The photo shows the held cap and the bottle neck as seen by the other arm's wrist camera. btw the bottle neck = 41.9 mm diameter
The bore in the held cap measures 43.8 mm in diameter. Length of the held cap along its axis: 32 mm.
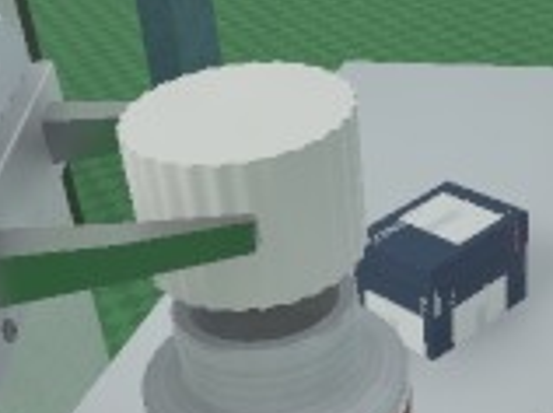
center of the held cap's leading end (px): (256, 246)
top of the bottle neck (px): (262, 295)
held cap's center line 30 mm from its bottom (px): (237, 118)
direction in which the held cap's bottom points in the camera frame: [0.12, 0.81, 0.57]
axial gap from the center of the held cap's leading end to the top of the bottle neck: 13 mm
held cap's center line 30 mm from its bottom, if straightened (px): (237, 118)
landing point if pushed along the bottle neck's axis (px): (264, 295)
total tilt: 0 degrees
